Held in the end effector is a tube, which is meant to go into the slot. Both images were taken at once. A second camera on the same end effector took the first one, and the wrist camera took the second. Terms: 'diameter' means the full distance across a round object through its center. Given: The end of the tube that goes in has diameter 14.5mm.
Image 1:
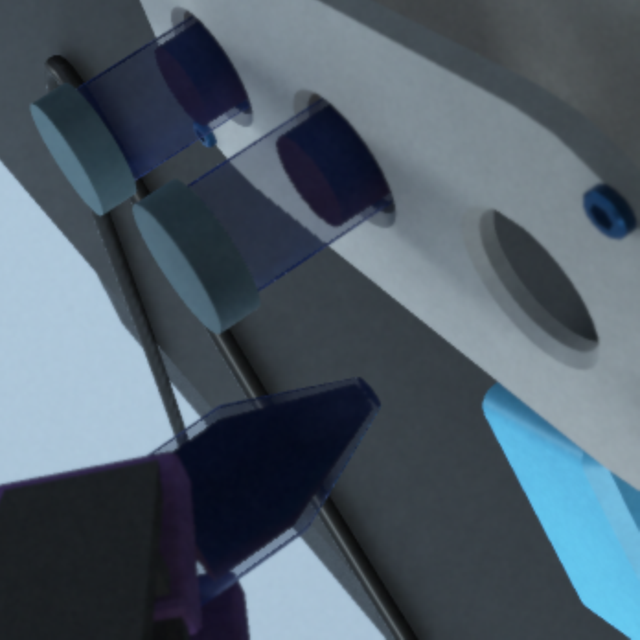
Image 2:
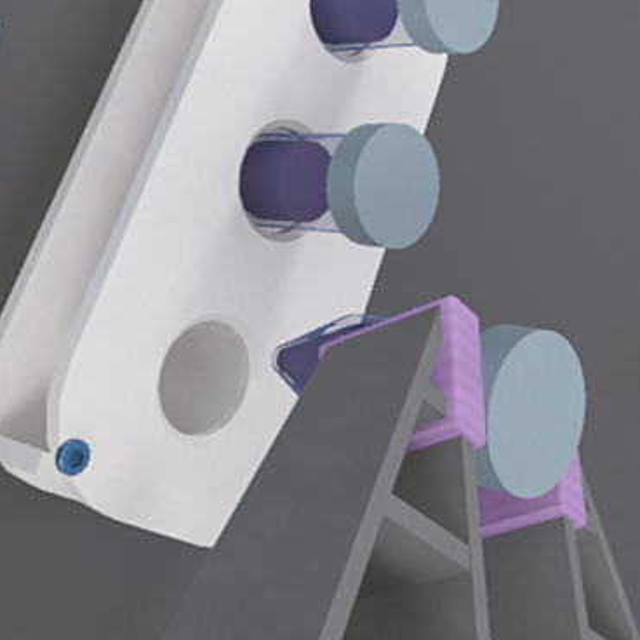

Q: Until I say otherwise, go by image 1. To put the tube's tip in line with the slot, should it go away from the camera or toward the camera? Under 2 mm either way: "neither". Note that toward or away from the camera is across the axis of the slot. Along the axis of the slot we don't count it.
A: Toward

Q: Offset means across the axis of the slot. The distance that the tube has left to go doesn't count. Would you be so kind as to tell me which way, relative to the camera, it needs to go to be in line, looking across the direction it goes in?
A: Toward the camera

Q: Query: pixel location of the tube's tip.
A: (369, 392)

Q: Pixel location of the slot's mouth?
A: (527, 287)

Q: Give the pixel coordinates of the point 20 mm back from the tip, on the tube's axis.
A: (203, 508)

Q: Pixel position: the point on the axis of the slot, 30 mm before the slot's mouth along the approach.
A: (271, 463)

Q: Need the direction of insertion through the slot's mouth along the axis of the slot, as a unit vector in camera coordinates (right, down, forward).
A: [0.84, -0.54, 0.12]

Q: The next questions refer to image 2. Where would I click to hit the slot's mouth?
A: (211, 379)

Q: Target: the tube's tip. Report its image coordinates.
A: (281, 358)

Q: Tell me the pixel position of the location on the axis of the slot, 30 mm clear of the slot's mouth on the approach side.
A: (362, 415)

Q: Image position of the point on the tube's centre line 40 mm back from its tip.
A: (528, 411)

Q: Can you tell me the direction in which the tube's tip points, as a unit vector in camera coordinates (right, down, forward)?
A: [-0.72, 0.03, 0.69]

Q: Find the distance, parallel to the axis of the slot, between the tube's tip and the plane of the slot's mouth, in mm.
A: 17.1 mm

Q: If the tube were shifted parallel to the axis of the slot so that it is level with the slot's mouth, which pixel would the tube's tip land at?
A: (200, 341)

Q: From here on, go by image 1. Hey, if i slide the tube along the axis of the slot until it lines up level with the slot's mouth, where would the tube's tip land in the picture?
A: (507, 297)
